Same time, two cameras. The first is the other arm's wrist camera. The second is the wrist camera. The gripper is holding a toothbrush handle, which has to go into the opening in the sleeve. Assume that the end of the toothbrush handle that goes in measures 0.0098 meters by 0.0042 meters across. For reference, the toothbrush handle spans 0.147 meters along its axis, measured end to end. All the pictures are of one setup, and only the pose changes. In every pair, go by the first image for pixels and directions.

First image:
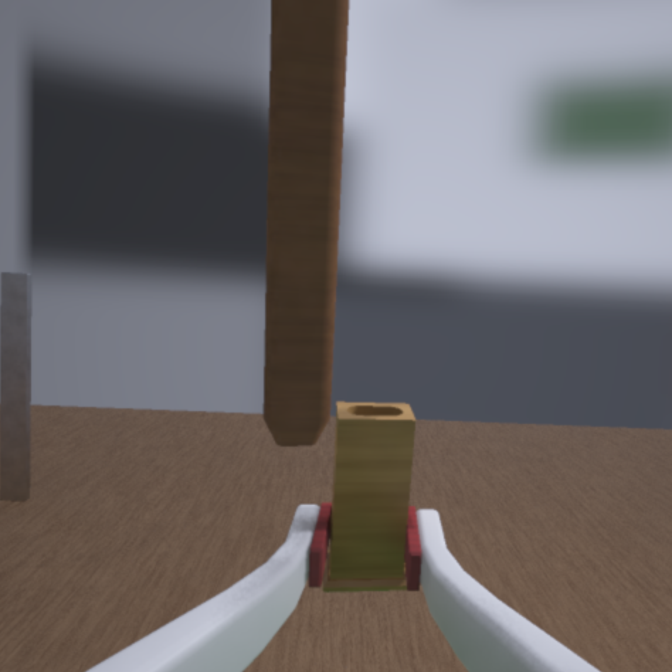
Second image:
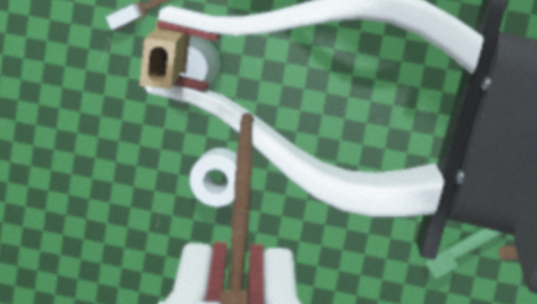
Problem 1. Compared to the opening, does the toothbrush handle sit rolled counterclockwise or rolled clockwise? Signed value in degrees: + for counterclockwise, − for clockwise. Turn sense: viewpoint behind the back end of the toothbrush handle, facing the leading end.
5
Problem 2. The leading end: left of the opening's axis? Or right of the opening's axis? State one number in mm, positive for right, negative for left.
-13.4
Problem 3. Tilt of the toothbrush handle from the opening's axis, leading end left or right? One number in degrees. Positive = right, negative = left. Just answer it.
0
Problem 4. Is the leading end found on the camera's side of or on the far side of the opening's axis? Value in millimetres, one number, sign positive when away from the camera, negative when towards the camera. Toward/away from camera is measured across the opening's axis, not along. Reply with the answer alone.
-31.7
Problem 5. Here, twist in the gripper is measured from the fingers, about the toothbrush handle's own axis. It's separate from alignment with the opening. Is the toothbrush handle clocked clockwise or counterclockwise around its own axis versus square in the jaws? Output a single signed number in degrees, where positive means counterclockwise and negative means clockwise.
2
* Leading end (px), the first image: [296, 442]
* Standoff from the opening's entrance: 5.8 mm

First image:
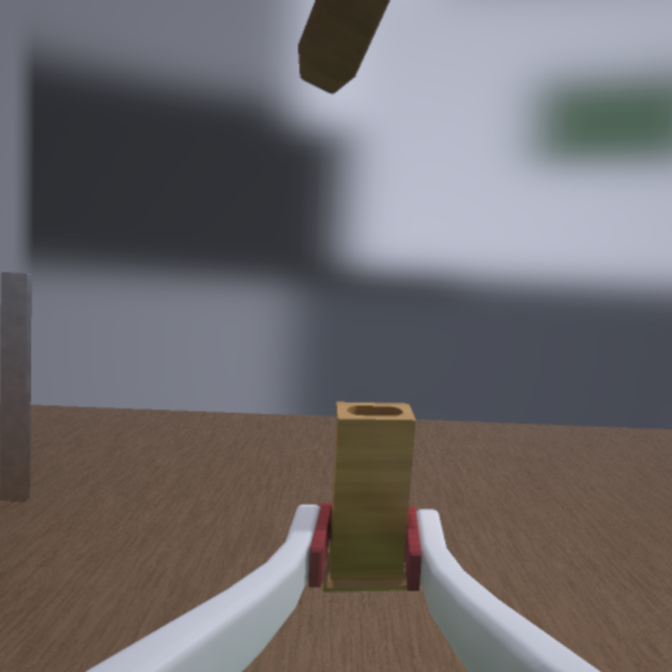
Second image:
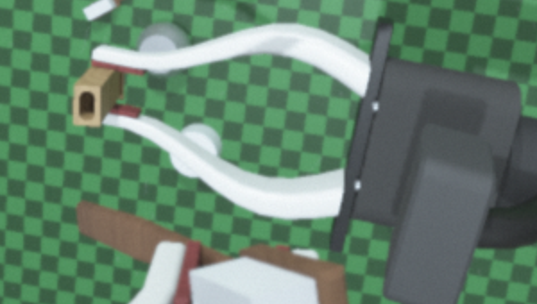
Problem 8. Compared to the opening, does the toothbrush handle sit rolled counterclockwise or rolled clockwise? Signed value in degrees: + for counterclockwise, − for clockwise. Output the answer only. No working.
7
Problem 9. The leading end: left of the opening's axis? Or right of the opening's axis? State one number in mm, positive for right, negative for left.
-13.4
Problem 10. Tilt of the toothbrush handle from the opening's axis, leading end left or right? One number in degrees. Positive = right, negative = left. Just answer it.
-23
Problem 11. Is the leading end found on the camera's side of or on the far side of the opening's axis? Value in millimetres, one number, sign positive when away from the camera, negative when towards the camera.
-14.3
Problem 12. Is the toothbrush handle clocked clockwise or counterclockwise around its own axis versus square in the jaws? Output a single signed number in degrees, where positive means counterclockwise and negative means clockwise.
12
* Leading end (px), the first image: [317, 85]
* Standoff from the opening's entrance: 59.4 mm

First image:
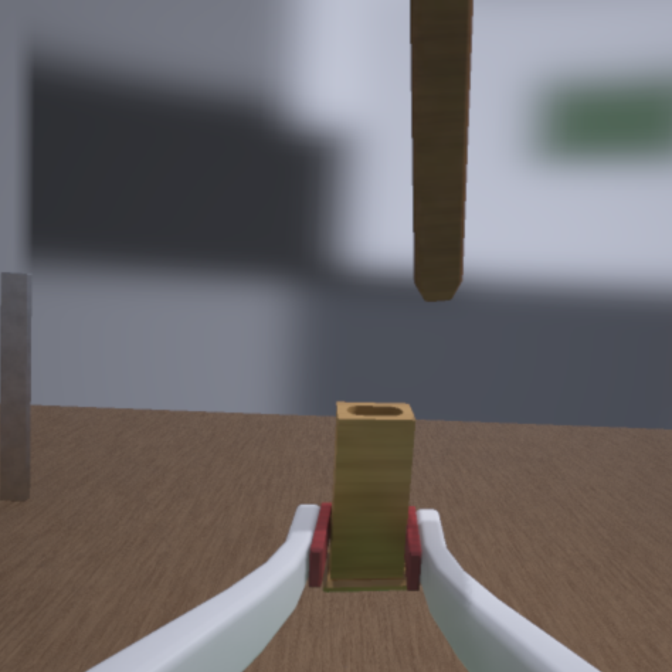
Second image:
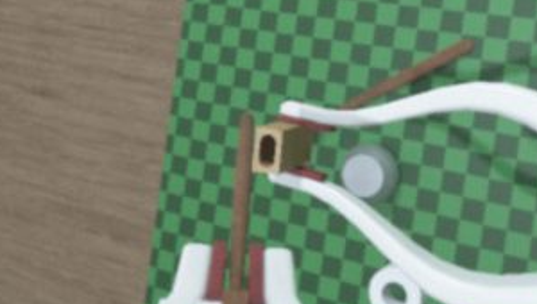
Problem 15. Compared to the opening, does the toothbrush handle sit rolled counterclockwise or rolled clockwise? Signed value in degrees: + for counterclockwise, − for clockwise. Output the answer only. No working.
0
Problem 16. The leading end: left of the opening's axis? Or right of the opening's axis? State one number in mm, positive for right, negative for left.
11.2
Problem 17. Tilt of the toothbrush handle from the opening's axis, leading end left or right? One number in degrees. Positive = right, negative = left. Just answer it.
5
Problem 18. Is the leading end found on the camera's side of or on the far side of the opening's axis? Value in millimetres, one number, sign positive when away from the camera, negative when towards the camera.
1.5
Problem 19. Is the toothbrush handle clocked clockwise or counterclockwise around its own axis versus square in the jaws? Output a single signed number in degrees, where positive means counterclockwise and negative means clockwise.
0
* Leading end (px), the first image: [438, 298]
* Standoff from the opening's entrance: 24.3 mm

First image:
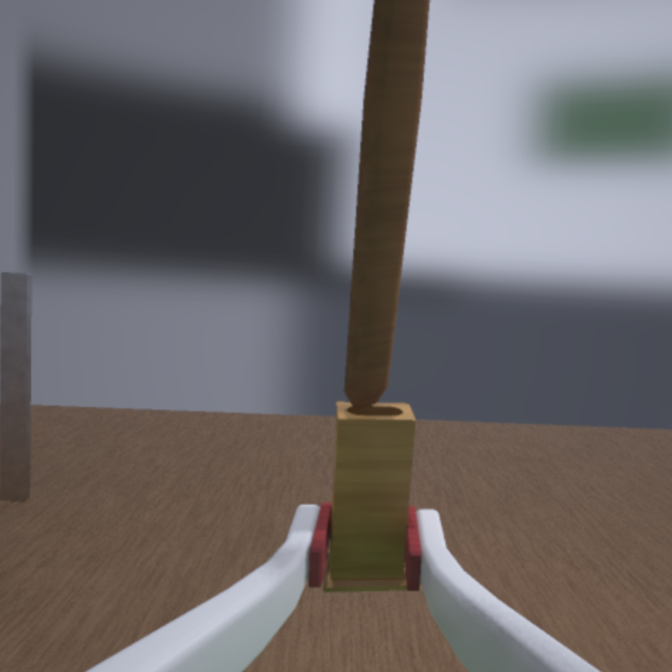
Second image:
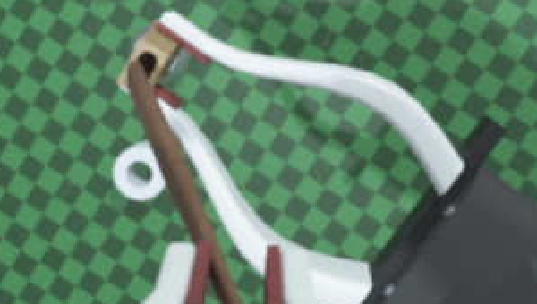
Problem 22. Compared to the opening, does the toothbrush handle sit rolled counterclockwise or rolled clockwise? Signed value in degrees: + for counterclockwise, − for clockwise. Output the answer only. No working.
25
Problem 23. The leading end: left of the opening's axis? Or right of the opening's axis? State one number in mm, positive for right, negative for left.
-2.2
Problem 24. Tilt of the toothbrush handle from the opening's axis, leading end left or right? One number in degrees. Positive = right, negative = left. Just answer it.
-2
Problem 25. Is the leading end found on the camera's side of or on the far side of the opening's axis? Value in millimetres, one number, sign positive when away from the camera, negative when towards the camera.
2.3
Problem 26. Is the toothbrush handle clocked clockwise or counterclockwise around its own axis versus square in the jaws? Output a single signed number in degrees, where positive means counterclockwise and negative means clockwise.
-2
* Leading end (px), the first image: [364, 402]
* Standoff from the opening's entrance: 0.9 mm

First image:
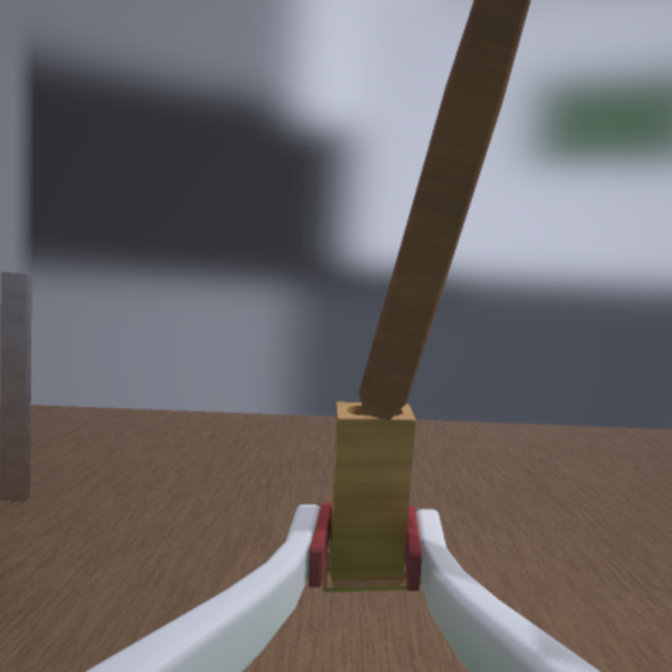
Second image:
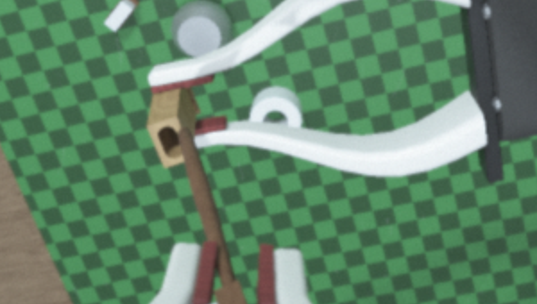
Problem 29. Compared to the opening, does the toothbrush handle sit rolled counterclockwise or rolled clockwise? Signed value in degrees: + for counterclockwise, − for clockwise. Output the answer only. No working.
0
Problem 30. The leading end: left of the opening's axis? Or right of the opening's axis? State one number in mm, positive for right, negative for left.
0.6
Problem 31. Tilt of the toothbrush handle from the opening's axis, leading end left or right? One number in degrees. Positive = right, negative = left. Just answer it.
-12
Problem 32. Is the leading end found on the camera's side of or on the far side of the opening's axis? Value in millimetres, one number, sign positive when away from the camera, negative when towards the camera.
-5.5
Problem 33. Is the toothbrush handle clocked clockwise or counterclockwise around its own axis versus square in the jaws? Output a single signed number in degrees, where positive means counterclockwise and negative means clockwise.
24
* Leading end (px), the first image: [377, 414]
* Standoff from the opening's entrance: 1.2 mm

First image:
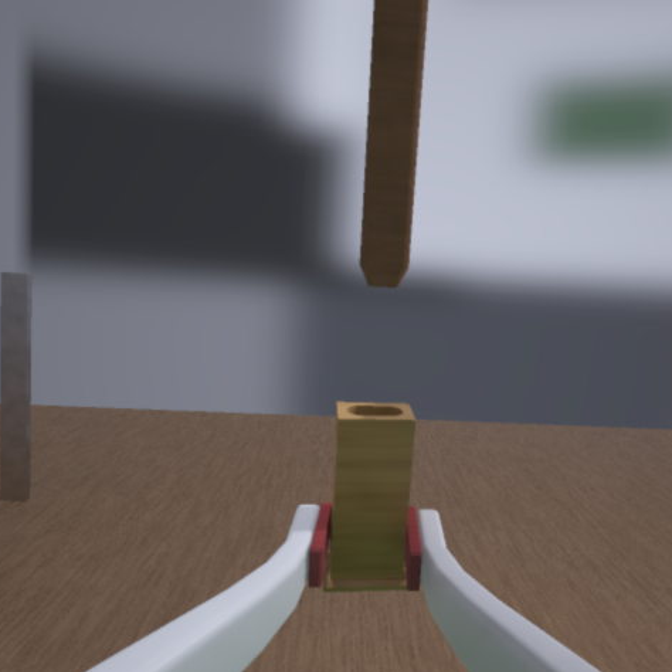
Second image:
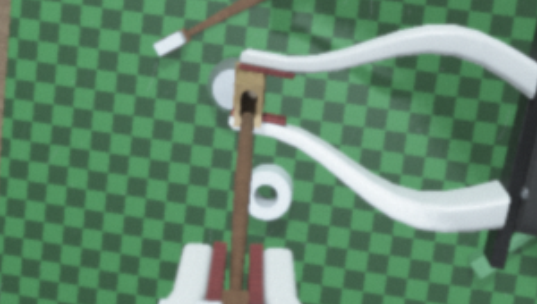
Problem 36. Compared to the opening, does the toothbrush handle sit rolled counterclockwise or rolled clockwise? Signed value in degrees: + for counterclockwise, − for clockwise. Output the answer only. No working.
0
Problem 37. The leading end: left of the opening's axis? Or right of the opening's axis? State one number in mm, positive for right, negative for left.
0.0
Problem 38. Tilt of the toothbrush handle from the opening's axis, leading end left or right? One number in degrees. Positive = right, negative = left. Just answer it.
0
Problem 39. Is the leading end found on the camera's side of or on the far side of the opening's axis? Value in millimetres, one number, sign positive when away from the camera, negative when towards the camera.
0.0
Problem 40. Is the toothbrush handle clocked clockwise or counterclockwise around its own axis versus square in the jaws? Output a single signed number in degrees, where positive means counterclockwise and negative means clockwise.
0
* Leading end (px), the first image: [383, 286]
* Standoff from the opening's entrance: 26.1 mm
